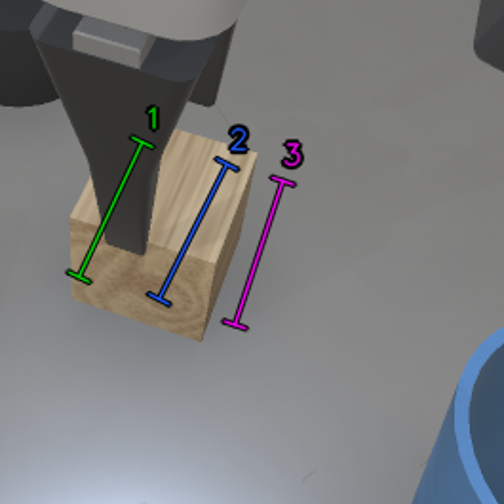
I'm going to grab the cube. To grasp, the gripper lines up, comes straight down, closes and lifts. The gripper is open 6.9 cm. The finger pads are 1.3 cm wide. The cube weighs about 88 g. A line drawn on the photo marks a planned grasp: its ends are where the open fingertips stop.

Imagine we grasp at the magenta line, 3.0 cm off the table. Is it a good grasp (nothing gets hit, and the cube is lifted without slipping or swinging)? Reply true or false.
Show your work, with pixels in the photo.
Open fingertips: (234, 324) and (282, 181)
Way in: clear.
Between the pads: nothing. They close 0.4 cm to the side of it.
Answer: false
